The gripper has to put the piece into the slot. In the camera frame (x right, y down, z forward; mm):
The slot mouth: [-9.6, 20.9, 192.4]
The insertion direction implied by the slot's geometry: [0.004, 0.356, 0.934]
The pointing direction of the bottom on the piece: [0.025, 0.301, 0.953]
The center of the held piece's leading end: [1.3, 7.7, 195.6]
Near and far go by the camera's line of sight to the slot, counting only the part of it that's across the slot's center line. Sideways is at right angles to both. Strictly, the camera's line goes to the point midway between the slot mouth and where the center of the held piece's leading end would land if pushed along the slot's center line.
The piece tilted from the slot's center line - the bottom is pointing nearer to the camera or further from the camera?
further

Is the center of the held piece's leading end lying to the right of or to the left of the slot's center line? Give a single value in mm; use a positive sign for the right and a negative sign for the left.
12.0

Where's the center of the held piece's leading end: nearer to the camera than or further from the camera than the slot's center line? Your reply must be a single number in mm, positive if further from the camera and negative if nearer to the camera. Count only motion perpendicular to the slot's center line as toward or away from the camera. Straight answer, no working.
12.4

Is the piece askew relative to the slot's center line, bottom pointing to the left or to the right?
right
